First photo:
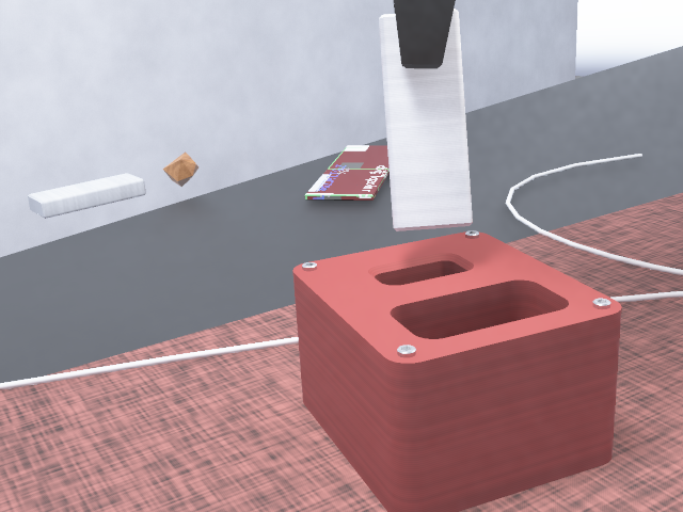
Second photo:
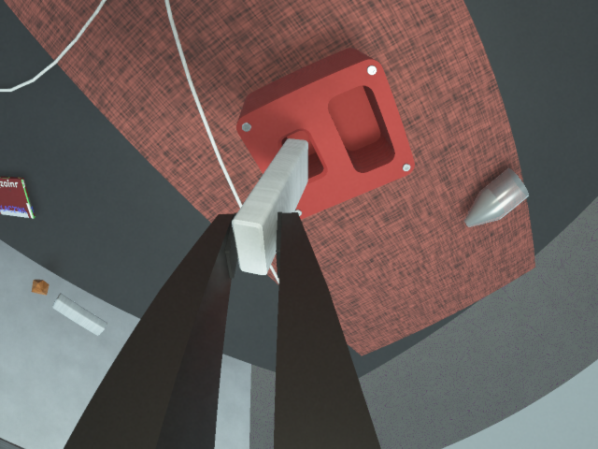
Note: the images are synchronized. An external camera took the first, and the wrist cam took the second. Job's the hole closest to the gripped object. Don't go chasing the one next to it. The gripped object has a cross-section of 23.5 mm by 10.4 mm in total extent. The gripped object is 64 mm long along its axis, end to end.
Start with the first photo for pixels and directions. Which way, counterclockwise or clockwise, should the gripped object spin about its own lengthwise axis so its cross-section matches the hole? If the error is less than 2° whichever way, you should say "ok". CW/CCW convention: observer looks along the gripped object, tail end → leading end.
Counterclockwise
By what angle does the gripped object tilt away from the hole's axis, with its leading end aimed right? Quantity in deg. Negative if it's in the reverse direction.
3
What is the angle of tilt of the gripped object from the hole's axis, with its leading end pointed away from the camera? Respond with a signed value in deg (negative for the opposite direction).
-18
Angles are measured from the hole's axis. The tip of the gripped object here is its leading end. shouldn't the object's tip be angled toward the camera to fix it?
no
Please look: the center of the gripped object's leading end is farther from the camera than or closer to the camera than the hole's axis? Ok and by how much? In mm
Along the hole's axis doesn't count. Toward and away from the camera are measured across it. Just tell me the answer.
3.6 mm farther
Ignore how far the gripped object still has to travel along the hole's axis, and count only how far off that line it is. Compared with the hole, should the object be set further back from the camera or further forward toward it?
Further forward
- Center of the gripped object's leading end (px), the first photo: (432, 228)
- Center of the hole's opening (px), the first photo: (421, 268)
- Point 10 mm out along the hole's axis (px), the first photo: (420, 237)
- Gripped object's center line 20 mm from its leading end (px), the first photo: (428, 161)
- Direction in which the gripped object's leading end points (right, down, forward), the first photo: [0.07, 1.00, 0.04]
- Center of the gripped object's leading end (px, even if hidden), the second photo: (297, 160)
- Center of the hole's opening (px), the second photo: (303, 157)
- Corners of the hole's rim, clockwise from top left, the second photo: (279, 141), (304, 129), (326, 172), (302, 183)
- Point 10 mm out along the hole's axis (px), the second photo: (304, 166)
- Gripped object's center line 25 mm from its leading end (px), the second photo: (282, 188)
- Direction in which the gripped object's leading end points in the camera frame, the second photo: [0.25, -0.61, 0.75]
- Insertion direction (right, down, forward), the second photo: [-0.06, -0.60, 0.80]
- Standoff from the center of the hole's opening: 11.4 mm
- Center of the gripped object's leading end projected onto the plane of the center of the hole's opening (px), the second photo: (296, 151)
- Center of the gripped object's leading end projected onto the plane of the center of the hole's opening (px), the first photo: (433, 264)
